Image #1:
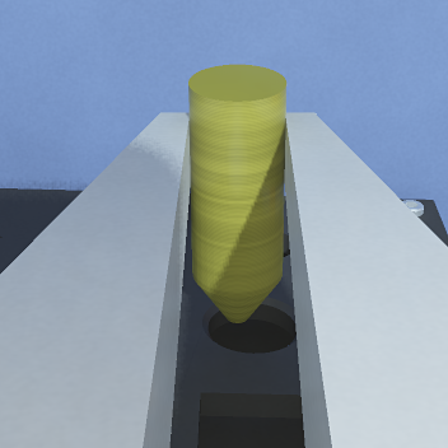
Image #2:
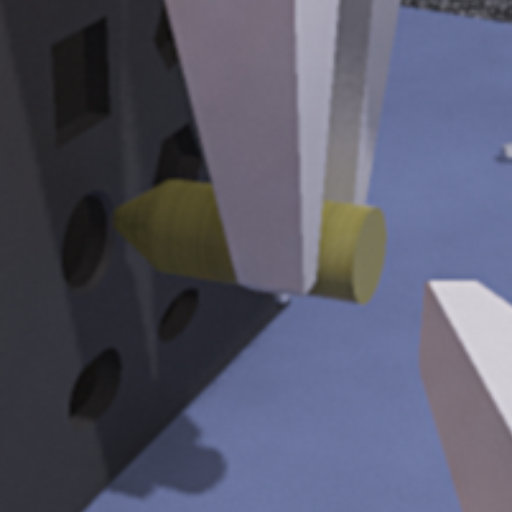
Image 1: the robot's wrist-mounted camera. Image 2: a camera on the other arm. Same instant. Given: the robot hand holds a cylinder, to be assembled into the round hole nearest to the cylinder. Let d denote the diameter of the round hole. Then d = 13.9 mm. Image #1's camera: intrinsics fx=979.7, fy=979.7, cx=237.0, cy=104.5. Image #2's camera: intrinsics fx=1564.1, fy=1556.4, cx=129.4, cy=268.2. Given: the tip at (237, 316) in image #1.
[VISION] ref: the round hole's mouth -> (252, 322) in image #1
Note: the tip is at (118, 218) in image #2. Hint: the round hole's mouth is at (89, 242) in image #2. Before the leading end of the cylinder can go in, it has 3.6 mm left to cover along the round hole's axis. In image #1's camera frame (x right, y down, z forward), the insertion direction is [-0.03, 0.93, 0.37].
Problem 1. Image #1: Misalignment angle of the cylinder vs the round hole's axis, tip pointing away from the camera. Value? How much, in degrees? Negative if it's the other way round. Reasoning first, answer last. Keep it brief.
Tip at (237, 316)
30 mm back along its center line: (237, 137)
If it were straight, that would be at (243, 134)
The difference has a component of 2.8 px toward the camera
At about 2.86 px/mm, that's 2.8 / 2.86 = 1.0 mm
Its rear end leans asin(1.0 / 30) = 2° that way, so its tip points away from the camera
=> 2
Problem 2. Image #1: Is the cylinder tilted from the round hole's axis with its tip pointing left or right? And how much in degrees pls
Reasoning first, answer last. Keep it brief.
Tip at (237, 316)
30 mm back along its center line: (237, 137)
If it were straight, that would be at (243, 134)
The difference has a component of 6.1 px left
At about 7.17 px/mm, that's 6.1 / 7.17 = 0.9 mm
Its rear end leans asin(0.9 / 30) = 2° that way, so its tip points right
=> right, 2°
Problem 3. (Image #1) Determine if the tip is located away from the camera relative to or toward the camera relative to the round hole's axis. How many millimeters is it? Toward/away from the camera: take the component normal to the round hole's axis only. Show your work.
Image #1: tip at (237, 316), round hole at (252, 322)
Image #2: tip at (118, 218), round hole at (89, 242)
Let g be the gap along the axis, d the offset away from image #1's camera, and s the offset to the right in image #1
s ≈ -2.4 mm
In image #1 it looks 0.9 mm out along the axis: 0.83 g + 0.56 d + 0.01 s = 0.9
In image #2 it looks -4.3 mm across the axis (down is positive): 0.89 d + 0.45 s = -4.3
Solving: g = 3.6 mm, d = -3.6 mm
=> toward, 3.6 mm
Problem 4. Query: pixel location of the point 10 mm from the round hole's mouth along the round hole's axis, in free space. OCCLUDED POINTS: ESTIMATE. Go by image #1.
(254, 267)
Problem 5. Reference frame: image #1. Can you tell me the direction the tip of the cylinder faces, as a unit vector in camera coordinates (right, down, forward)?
[0.00, 0.92, 0.40]
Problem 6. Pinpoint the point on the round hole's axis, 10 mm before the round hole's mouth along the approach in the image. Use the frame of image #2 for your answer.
(149, 255)
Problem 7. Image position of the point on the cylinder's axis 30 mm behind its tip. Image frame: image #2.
(312, 247)
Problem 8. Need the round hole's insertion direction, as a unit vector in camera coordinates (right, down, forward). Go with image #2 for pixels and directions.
[-0.87, -0.19, 0.45]
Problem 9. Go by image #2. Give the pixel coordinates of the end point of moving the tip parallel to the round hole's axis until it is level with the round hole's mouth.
(96, 214)
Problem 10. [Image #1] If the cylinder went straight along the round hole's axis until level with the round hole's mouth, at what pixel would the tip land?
(236, 336)
